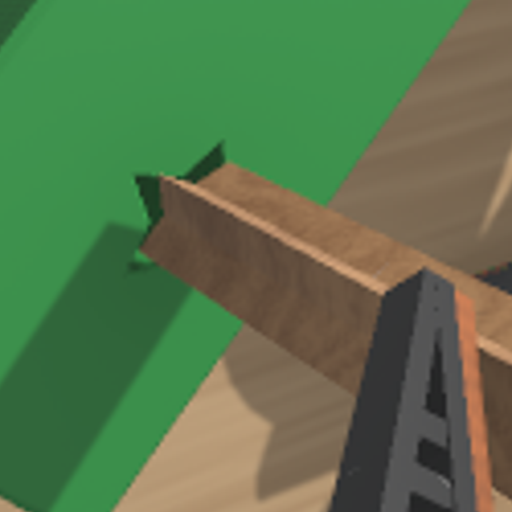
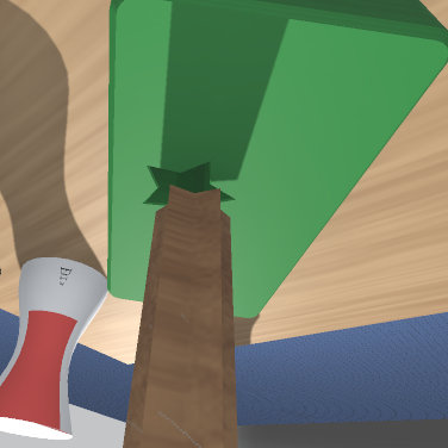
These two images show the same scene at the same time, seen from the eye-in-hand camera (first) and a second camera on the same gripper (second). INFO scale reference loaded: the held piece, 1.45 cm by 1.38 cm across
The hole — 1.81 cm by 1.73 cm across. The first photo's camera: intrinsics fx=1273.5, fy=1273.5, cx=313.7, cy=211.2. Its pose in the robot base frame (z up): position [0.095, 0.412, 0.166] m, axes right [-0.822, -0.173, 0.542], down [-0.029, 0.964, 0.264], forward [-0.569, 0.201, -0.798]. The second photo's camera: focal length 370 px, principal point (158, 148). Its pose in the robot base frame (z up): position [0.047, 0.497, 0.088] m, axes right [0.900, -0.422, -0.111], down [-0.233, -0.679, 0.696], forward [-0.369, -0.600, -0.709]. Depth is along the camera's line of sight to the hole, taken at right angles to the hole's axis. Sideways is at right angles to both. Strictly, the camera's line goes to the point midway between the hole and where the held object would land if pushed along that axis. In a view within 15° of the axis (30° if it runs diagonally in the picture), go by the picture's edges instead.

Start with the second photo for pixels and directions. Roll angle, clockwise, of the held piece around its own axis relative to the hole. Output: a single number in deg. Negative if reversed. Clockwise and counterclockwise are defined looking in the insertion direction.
11
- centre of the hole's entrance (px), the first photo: (192, 220)
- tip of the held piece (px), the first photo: (195, 220)
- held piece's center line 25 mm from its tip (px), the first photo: (316, 289)
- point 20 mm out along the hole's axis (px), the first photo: (282, 273)
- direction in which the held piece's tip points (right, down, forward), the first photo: [-0.54, -0.26, 0.80]
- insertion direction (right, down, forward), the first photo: [-0.54, -0.26, 0.80]
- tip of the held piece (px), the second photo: (193, 207)
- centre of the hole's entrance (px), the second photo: (185, 191)
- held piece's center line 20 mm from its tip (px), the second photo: (187, 313)
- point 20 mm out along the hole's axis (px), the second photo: (177, 290)
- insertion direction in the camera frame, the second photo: [0.11, -0.70, 0.71]
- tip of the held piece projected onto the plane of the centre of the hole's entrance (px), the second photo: (194, 193)
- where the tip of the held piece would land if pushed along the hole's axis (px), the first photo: (182, 212)
